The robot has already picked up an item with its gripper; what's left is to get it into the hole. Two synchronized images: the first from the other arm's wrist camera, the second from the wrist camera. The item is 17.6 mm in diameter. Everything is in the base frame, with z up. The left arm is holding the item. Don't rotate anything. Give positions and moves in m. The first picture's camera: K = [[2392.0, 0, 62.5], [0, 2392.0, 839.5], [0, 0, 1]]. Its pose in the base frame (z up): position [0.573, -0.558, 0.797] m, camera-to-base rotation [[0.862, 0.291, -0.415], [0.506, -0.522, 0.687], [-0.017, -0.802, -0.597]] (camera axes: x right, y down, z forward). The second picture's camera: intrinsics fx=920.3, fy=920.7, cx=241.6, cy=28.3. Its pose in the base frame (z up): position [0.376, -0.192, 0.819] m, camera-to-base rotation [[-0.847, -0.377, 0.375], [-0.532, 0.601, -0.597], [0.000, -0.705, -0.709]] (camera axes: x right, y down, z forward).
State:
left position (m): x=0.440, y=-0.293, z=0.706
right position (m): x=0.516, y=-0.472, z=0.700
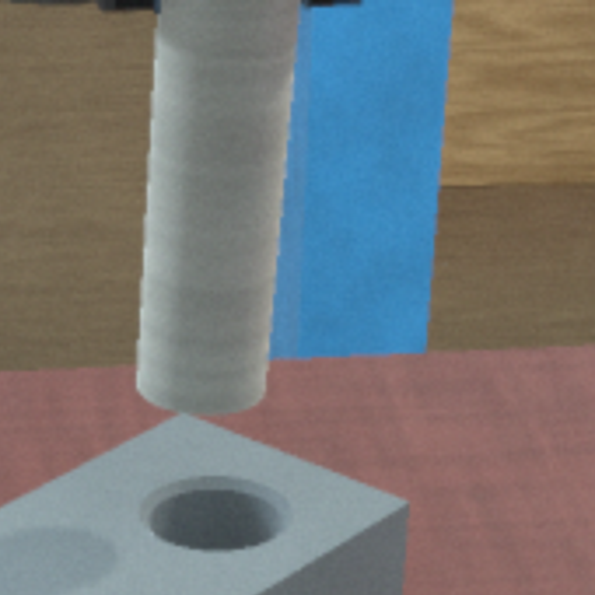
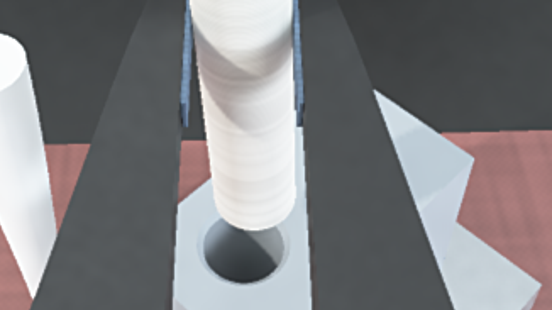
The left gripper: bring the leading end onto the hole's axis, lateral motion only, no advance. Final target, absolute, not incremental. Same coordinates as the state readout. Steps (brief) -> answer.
Now at x=0.440, y=-0.293, z=0.706
Move by x=0.002, y=0.001, z=0.000
x: 0.440 + 0.002 = 0.442
y: -0.293 + 0.001 = -0.292
z: 0.706 + 0.000 = 0.706
So: x=0.442, y=-0.292, z=0.706
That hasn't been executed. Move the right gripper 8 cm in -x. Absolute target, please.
x=0.436, y=-0.472, z=0.700
